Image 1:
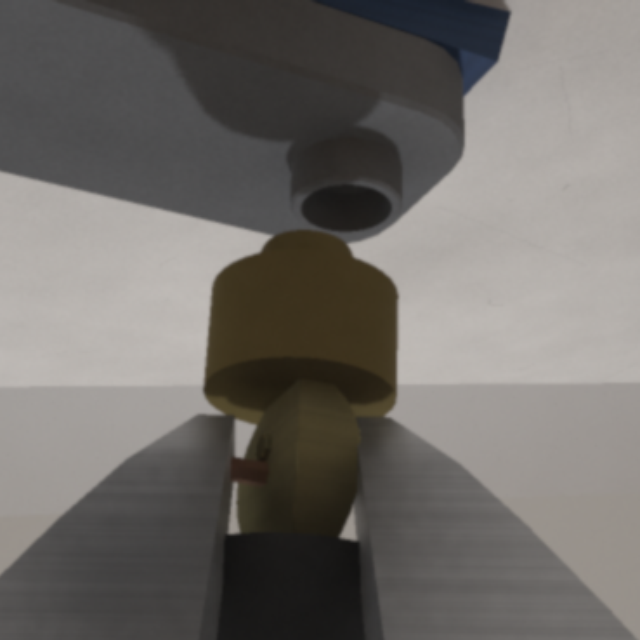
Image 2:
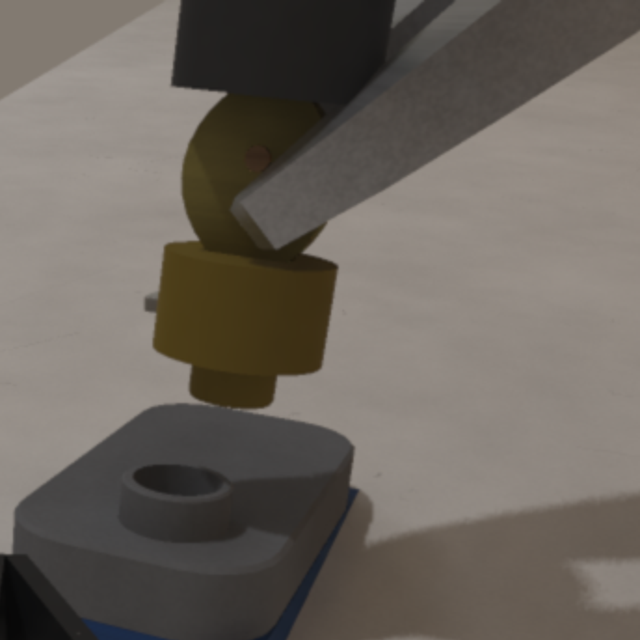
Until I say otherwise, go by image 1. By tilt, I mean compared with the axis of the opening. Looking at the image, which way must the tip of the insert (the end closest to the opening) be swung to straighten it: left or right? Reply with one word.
left

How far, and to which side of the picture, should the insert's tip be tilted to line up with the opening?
2° to the left

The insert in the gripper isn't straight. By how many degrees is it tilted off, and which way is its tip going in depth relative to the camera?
2°, tip away from the camera

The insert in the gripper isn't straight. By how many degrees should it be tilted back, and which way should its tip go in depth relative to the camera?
2°, tip toward the camera

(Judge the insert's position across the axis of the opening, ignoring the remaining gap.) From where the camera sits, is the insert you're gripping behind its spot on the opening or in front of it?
In front

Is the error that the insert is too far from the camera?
No

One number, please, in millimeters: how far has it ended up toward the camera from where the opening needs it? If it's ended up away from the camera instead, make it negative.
+7.5 mm

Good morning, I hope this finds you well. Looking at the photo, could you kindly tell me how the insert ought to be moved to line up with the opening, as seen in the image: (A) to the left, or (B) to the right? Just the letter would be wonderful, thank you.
B

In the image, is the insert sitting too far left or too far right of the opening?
Left

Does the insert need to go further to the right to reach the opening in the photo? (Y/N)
Y
